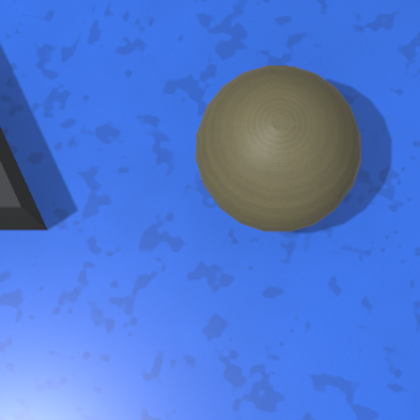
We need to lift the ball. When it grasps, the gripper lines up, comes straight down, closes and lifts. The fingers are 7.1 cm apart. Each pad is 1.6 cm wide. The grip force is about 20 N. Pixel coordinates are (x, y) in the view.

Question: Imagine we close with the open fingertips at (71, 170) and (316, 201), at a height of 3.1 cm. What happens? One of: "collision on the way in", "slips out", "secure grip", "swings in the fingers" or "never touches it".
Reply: collision on the way in
